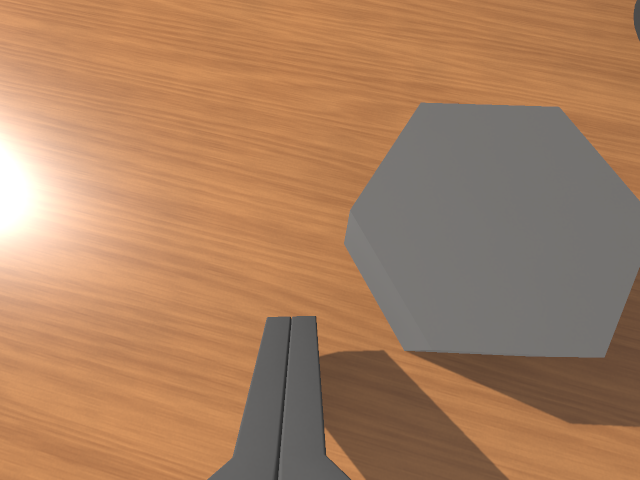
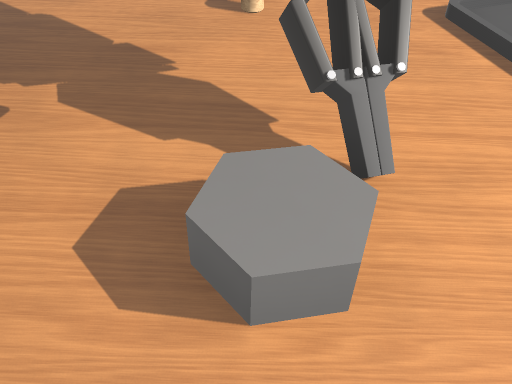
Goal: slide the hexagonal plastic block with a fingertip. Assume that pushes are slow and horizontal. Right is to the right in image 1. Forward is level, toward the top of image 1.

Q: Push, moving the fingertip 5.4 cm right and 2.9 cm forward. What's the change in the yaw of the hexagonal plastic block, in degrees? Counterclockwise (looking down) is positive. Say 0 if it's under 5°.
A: 0
